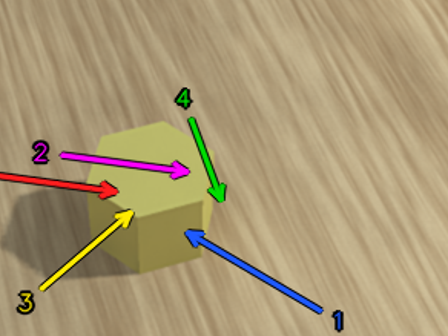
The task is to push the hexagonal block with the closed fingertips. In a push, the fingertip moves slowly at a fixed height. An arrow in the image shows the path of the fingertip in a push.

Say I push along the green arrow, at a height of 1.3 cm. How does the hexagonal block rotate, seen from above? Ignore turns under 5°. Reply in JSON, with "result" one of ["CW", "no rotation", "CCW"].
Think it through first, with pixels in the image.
The push goes from (191, 119) to (220, 199).
In the image, it goes mostly down.
The center of mass is at (151, 197).
The push's line passes right of the center of mass.
Pushing down, right of the center of mass, turns it clockwise.
Answer: {"result": "CW"}
